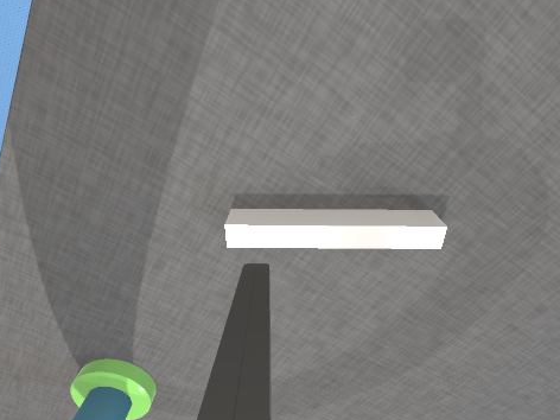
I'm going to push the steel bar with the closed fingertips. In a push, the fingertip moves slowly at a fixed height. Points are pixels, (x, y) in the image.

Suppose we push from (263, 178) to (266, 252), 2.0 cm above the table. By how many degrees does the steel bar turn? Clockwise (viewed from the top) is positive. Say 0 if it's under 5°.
-20
